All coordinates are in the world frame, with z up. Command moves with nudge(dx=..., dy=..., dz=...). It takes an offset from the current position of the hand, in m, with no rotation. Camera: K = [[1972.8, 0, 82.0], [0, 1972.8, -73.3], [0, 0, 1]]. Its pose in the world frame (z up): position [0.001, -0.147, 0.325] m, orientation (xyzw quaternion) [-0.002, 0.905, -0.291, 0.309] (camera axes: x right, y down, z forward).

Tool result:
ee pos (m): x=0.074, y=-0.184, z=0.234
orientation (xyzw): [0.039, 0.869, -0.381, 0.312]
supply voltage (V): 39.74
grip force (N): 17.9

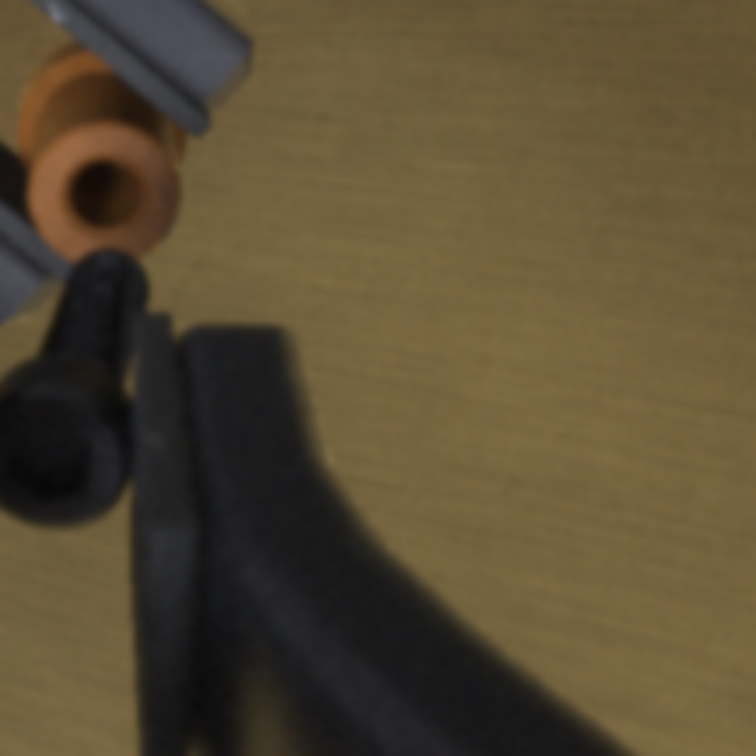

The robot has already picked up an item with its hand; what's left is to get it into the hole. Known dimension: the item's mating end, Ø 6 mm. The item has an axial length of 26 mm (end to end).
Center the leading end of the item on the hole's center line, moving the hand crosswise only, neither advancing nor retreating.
nudge(dx=0.001, dy=0.003, dz=-0.003)
